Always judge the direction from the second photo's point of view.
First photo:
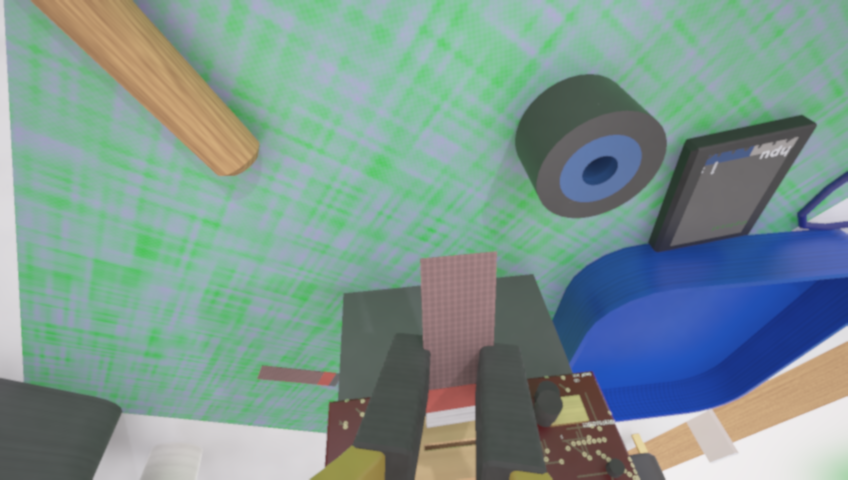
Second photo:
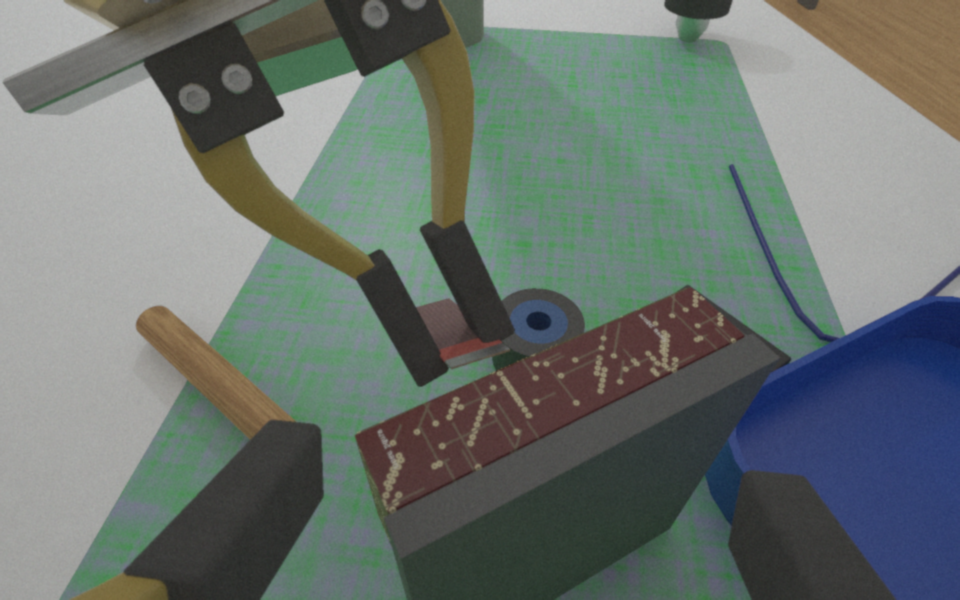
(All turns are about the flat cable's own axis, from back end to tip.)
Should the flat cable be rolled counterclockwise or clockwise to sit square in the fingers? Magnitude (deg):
16.7° counterclockwise
